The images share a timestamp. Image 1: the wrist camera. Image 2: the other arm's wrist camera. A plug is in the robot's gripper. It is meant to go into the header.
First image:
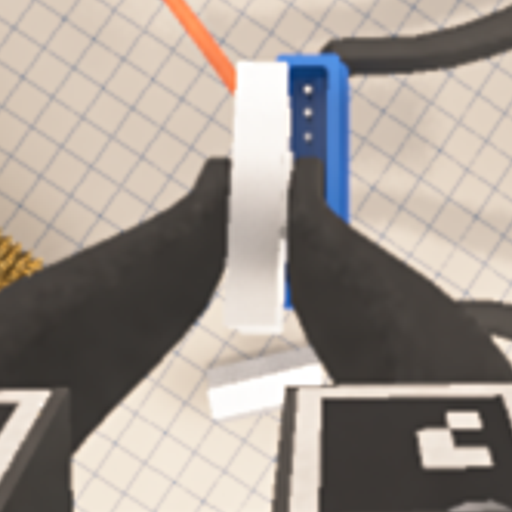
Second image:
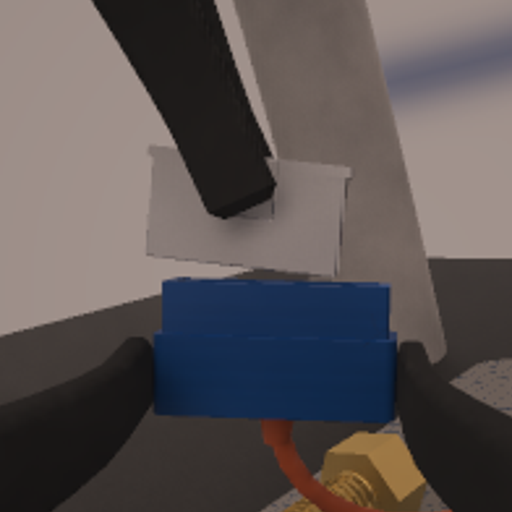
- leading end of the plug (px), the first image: (265, 218)
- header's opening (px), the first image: (306, 171)
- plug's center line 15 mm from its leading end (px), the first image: (259, 196)
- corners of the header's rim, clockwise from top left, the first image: (287, 65), (327, 65), (326, 283), (283, 283)
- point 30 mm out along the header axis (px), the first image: (294, 134)
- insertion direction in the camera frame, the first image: [-0.03, 0.27, 0.96]
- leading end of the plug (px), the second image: (242, 265)
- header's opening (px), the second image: (279, 282)
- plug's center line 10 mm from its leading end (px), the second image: (247, 213)
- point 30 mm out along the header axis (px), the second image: (282, 117)
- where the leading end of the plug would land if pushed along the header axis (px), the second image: (242, 278)
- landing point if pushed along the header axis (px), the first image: (267, 219)

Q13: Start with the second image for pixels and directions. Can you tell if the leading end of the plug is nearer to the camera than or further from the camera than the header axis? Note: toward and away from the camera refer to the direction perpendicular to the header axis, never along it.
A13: further

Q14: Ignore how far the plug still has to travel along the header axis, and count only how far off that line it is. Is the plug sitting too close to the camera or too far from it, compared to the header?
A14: Too far

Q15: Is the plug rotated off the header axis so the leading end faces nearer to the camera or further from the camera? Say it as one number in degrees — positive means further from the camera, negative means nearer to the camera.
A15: 3

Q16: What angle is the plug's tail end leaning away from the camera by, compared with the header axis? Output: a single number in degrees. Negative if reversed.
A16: -3

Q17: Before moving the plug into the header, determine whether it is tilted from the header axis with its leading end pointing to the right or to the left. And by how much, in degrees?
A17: 5° left

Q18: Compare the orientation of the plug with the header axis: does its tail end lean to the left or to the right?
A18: right

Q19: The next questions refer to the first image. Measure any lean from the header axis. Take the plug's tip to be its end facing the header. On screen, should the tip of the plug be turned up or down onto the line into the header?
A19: up
